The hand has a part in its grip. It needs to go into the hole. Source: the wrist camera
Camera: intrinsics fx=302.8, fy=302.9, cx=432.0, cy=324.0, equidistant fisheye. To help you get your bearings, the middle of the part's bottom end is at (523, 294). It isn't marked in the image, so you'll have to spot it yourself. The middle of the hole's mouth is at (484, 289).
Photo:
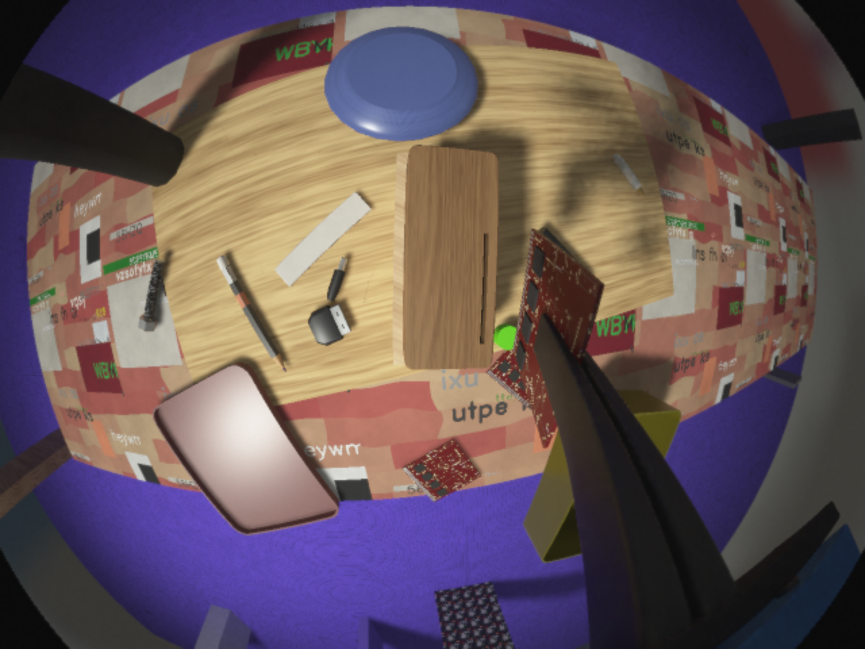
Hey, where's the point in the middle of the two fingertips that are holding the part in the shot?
(544, 330)
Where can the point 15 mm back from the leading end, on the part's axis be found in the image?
(533, 310)
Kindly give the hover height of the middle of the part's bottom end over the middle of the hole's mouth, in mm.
33.4
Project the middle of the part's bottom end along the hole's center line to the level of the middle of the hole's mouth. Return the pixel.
(498, 289)
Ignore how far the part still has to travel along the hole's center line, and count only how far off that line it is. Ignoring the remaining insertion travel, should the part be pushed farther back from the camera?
No.
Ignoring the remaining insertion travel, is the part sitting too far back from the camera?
Yes.
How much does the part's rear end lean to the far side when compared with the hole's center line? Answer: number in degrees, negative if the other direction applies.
-4
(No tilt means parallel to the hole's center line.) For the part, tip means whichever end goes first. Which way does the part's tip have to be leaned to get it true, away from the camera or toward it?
Toward
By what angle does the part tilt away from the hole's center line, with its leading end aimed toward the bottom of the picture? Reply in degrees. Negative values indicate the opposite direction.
-21
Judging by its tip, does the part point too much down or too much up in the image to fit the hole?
up
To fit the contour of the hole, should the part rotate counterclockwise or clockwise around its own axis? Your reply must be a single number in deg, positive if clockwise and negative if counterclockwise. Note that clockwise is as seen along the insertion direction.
1
